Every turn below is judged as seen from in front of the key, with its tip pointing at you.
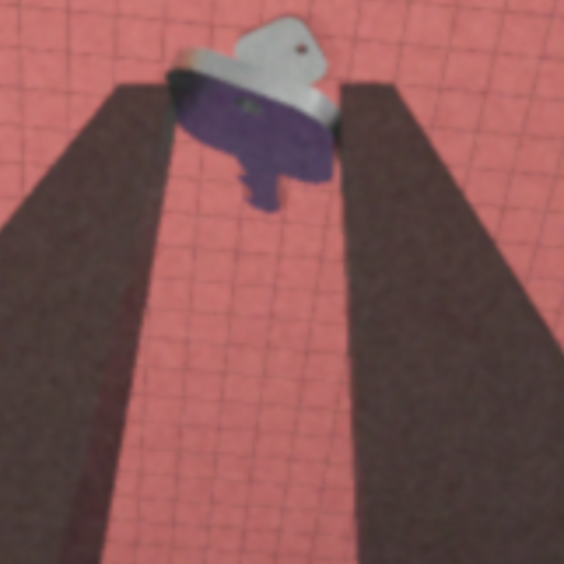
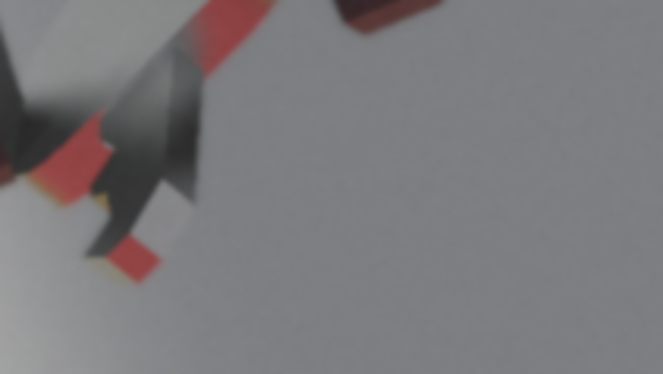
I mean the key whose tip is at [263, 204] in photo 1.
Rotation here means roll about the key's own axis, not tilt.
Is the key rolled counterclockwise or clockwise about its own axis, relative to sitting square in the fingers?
Counterclockwise
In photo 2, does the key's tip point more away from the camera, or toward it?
Toward
